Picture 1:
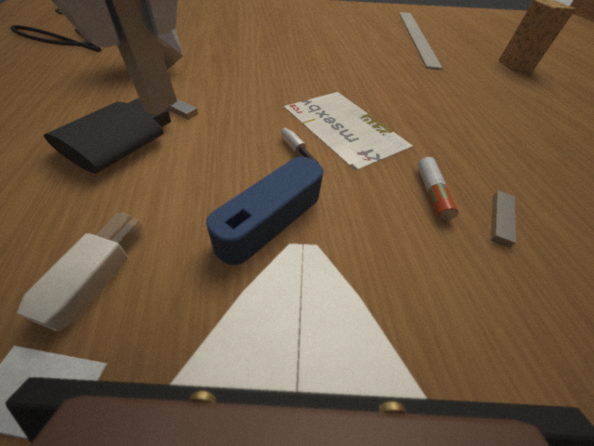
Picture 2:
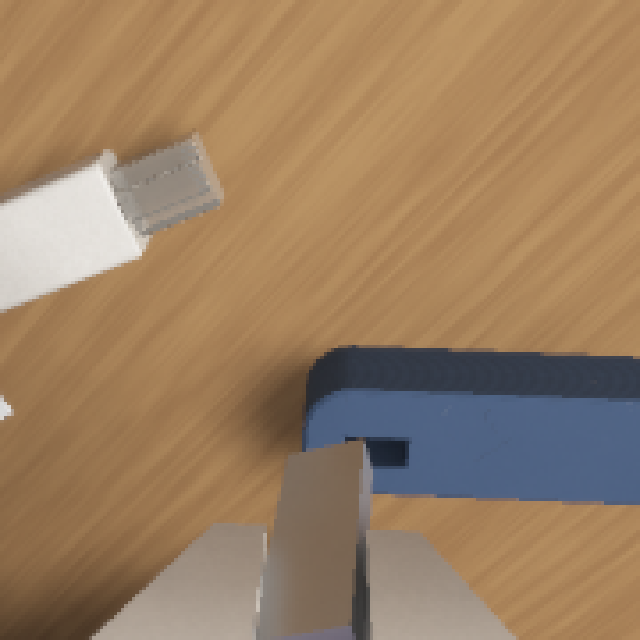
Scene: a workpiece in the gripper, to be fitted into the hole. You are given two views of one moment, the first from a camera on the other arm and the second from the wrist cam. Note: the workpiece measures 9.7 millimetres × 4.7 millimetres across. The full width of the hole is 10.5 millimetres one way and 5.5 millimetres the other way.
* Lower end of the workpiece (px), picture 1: [161, 106]
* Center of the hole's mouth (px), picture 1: [238, 218]
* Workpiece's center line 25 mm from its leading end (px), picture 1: [127, 13]
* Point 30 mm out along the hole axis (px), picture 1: [231, 163]
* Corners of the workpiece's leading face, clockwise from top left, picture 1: [145, 112], [165, 97], [177, 101], [157, 115]
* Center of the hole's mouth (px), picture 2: [375, 453]
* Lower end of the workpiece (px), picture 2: [330, 463]
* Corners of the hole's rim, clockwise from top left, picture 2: [345, 438], [407, 440], [405, 469], [343, 466]
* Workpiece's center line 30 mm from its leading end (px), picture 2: [312, 602]
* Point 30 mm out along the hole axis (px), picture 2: [380, 549]
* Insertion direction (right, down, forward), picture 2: [0.04, -0.46, 0.89]
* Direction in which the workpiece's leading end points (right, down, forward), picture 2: [0.09, -0.45, 0.89]
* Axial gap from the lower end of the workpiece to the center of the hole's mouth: 45 mm
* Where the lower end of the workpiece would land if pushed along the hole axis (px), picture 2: [333, 331]
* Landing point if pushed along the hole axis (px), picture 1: [191, 202]

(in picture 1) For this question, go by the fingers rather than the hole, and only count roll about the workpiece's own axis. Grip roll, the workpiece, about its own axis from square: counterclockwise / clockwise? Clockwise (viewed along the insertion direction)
Counterclockwise

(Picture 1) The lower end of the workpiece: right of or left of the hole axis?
Left

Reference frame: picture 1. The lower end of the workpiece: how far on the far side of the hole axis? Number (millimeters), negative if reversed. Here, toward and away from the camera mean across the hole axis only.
+15

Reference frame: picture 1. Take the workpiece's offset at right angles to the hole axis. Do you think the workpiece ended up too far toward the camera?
No

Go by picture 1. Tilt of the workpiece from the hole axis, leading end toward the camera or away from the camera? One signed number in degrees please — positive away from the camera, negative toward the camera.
+1

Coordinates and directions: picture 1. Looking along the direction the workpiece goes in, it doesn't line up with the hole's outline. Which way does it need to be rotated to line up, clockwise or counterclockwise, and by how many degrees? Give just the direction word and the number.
clockwise 17

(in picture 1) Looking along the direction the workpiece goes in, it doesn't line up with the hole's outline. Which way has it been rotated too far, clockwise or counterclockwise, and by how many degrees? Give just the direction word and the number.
counterclockwise 17

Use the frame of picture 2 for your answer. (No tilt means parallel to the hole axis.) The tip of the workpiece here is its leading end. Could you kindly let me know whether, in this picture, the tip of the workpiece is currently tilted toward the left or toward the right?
The tip is tilted toward the right.

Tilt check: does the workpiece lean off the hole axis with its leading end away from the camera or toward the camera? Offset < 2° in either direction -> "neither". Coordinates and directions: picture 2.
neither
